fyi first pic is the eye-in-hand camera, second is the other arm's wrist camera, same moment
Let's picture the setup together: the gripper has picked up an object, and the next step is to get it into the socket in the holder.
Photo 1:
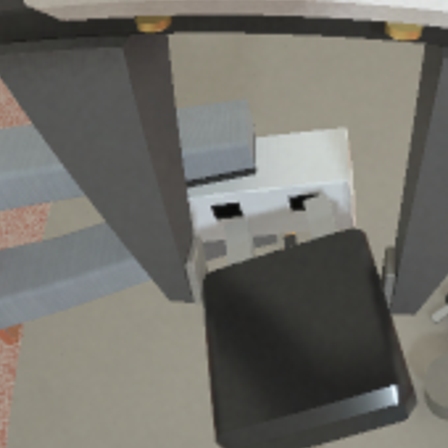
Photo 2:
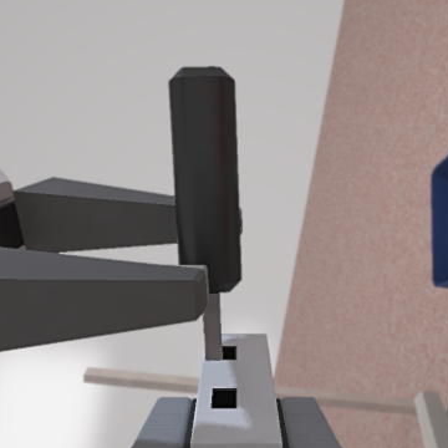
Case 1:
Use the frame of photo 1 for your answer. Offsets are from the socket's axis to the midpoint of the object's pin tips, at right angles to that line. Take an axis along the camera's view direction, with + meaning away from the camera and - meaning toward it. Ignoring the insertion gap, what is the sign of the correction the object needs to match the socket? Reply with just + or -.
+

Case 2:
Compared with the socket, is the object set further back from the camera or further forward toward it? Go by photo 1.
Further forward

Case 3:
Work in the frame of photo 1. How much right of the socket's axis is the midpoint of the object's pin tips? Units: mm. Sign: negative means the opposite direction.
+3.3

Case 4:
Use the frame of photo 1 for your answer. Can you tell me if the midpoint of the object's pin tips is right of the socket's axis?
yes

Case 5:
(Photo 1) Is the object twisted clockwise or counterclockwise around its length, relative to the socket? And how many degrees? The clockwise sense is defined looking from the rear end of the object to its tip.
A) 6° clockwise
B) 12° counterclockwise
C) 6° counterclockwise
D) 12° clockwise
C

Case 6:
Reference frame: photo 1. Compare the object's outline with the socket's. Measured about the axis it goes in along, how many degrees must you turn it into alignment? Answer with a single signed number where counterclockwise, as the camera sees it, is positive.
-6 degrees

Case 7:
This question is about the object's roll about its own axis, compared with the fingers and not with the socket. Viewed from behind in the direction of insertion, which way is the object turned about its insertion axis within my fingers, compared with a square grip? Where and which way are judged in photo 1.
Anticlockwise

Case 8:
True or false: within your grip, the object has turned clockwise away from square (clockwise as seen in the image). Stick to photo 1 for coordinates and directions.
False

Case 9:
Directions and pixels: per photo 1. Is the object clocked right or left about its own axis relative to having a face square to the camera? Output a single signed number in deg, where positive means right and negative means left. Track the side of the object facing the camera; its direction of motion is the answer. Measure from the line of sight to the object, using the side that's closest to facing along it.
-10

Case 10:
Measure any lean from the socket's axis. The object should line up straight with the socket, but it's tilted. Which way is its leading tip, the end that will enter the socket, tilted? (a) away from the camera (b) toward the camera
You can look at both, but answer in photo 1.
a

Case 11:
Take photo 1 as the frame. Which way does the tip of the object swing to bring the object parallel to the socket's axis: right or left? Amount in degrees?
right, 9°

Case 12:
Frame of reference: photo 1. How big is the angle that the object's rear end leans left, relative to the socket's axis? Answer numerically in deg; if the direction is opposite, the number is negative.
-9
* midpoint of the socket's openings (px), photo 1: x=265, y=206
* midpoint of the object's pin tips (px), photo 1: x=276, y=213
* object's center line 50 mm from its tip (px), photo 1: x=307, y=375
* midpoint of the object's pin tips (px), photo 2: x=211, y=343
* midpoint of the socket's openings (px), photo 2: x=225, y=373
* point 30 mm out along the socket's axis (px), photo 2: x=224, y=263
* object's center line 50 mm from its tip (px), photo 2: x=202, y=149
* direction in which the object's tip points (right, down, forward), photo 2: [0.04, 0.99, 0.15]
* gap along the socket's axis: 6.5 mm
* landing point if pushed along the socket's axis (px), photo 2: x=212, y=364
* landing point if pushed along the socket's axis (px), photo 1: x=278, y=195
